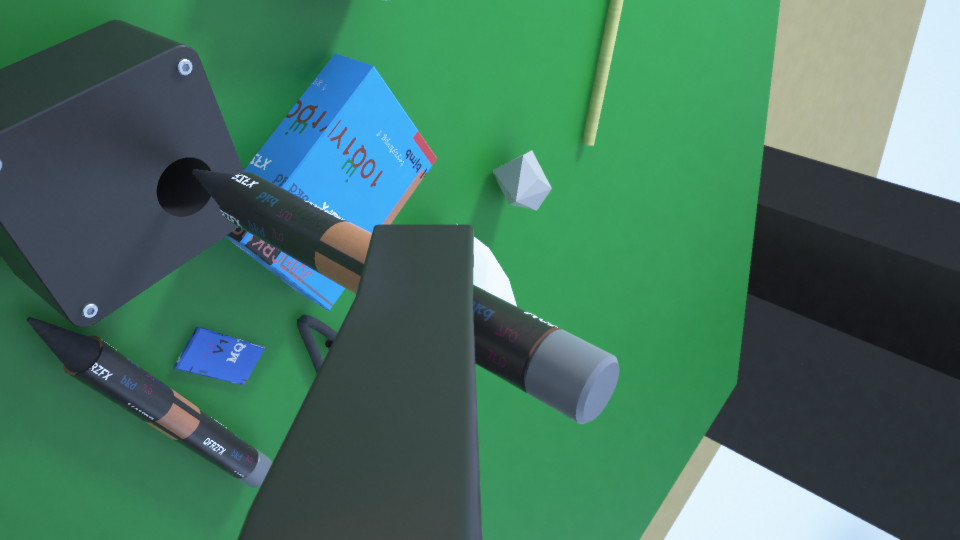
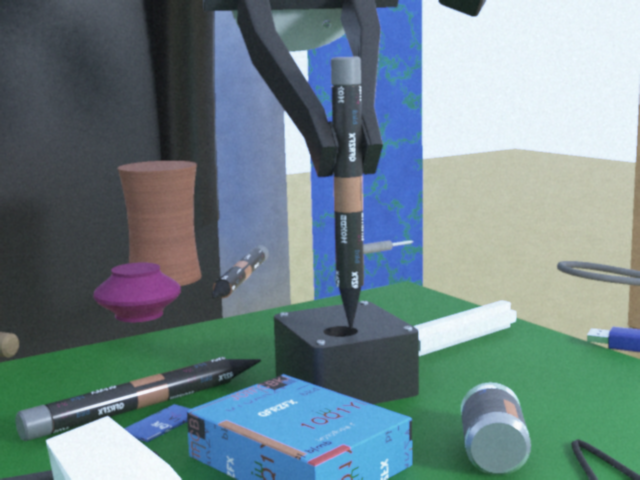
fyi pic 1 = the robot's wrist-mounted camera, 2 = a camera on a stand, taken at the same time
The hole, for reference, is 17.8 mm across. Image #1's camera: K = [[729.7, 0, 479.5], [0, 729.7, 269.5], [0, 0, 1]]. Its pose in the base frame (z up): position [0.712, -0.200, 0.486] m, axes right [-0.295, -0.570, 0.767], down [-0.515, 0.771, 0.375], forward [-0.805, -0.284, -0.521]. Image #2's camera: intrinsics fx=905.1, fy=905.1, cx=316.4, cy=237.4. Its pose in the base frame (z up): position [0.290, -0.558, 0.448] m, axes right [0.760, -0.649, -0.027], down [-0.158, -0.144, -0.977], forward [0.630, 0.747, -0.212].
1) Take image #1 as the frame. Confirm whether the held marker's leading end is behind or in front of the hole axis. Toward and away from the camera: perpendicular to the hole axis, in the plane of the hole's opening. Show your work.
Image #1: leading end at [194, 171], hole at [186, 187]
Image #2: leading end at [350, 328], hole at [340, 331]
Let g be the gap along the axis, d the offset away from image #1's camera, and s the offset downward in image #1
s ≈ -5.0 mm
In image #1 it looks -0.4 mm out along the axis: 0.59 g + 0.8 d + 0.01 s = -0.4
In image #2 it looks 1.5 mm out along the axis: 0.95 g - 0.26 d + 0.18 s = 1.5
Solving: g = 2.0 mm, d = -1.9 mm
Final answer: in front
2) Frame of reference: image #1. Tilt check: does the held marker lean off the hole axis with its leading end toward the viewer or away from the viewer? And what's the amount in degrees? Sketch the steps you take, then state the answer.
Leading end at [194, 171]
50 mm back along its center line: [308, 233]
If it were straight, that would be at [308, 233]
The difference has a component of 0.0 px away from the viewer
At about 2.91 px/mm, that's 0.0 / 2.91 = 0.0 mm
Its tail end leans asin(0.0 / 50) = 0° that way
Final answer: 0°
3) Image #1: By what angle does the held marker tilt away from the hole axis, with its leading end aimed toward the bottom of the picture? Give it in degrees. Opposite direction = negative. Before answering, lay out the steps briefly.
Leading end at [194, 171]
50 mm back along its center line: [308, 233]
If it were straight, that would be at [308, 233]
The difference has a component of 0.0 px toward the top of the picture
At about 4.07 px/mm, that's 0.0 / 4.07 = 0.0 mm
Its tail end leans asin(0.0 / 50) = 0° that way
Final answer: 0
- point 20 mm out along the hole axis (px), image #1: [227, 210]
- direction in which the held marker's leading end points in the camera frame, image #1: [-0.77, -0.37, 0.52]
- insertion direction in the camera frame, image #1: [-0.77, -0.37, 0.52]
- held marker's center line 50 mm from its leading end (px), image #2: [348, 231]
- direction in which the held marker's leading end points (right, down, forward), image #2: [0.03, 0.98, 0.21]
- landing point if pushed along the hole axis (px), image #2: [350, 332]
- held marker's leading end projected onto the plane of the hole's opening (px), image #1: [190, 169]
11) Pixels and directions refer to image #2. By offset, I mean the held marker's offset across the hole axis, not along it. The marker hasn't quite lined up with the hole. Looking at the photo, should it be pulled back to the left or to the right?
It should be pulled back to the left.
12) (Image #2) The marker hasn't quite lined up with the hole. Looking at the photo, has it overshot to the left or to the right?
It has overshot to the right.
